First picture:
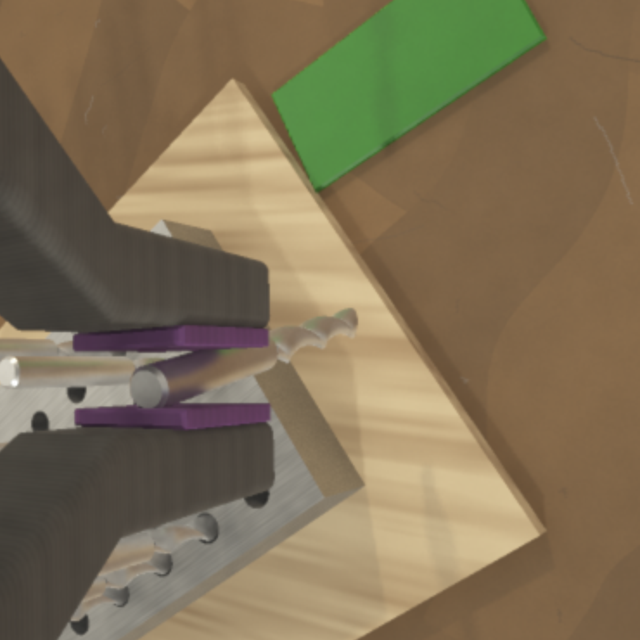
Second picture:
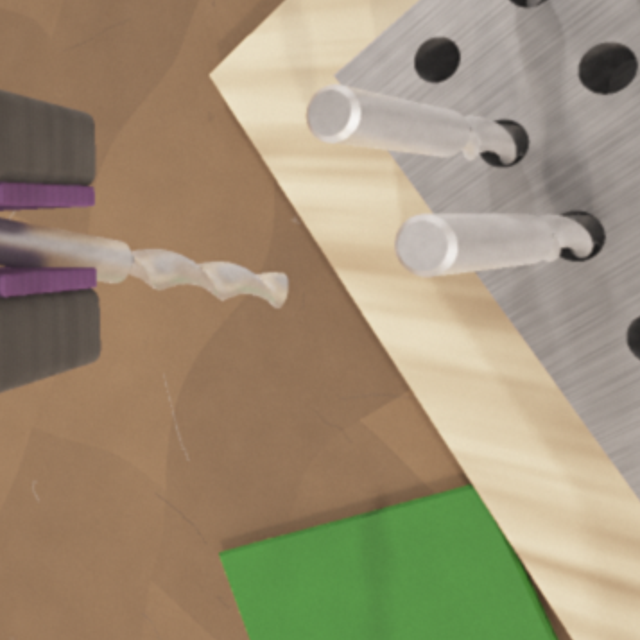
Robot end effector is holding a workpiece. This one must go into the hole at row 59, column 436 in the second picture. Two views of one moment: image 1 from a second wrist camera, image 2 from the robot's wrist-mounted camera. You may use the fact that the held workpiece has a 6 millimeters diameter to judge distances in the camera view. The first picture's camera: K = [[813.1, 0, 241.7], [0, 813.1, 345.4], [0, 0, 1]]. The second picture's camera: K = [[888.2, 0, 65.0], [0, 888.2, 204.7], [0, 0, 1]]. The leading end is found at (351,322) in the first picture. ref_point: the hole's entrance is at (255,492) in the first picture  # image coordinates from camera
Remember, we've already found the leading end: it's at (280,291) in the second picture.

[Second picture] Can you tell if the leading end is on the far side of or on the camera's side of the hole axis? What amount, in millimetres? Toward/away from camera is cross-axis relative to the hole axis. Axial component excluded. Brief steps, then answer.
The second picture: leading end at (280,291), hole at (436,59)
The first picture: leading end at (351,322), hole at (255,492)
Let g be the gap along the axis, d the offset away from the second picture's camera, and s the offset downward in the second picture
s ≈ 38.9 mm
In the second picture it looks 8.4 mm out along the axis: 0.39 g + 0.87 d - 0.31 s = 8.4
In the first picture it looks -26.7 mm out along the axis: 0.56 g - 0.77 d - 0.31 s = -26.7
Solving: g = 3.8 mm, d = 21.8 mm
Final answer: 21.8 mm to the far side
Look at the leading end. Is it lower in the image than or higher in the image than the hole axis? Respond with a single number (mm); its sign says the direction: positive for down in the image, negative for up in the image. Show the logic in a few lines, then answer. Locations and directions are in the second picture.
Leading end at (280,291), hole at (436,59)
Gap along the axis ≈ 3.6 mm
Pushed straight in, it lands at (291,289)
Its miss has a component of 237.6 px down in the image
Scale that way ≈ 6.11 px/mm
Offset = 237.6 / 6.11 = 38.9 mm
Final answer: +38.9
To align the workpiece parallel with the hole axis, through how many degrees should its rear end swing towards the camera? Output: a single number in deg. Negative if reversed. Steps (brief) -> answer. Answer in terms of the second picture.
If it were straight, the workpiece would be seen about 30° from end-on
It's seen about 35° from end-on
Its rear end leans 35 - 30 = 5° away from the camera, so its leading end points towards the camera
Final answer: +5
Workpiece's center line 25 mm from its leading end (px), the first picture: (299,339)
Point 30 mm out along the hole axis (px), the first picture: (170,513)
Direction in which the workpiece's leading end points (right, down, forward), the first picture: [0.48, -0.14, 0.87]
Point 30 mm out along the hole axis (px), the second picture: (347,30)
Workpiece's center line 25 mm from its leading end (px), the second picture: (184,274)
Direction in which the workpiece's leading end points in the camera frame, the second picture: [0.74, 0.17, 0.65]
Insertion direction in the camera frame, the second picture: [0.69, 0.01, 0.72]
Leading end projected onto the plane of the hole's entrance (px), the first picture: (359,323)
